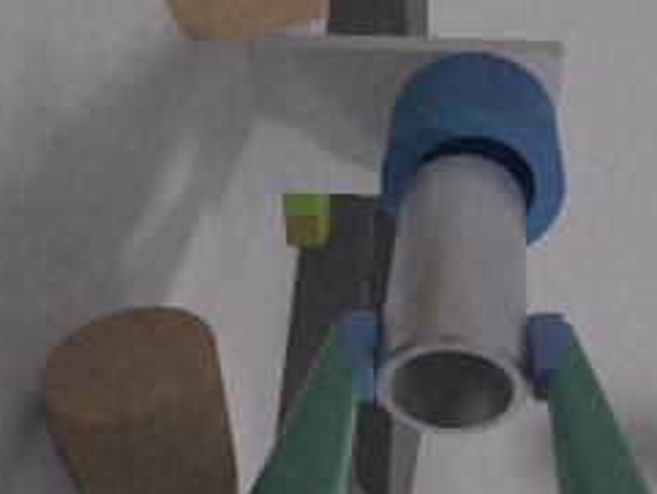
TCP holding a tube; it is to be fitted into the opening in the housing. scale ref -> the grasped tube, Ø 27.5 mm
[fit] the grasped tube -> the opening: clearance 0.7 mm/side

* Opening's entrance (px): (472,190)
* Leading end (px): (463,204)
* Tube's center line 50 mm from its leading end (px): (452,384)
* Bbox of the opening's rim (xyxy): [410, 136, 535, 239]
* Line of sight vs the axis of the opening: 35°
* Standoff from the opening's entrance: 5.0 mm
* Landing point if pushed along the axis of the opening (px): (463,192)
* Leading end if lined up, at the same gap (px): (472,203)
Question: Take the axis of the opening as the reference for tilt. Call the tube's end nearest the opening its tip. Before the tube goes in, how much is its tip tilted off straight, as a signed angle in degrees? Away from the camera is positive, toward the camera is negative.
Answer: -3°
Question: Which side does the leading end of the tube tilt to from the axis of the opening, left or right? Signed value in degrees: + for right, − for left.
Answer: +1
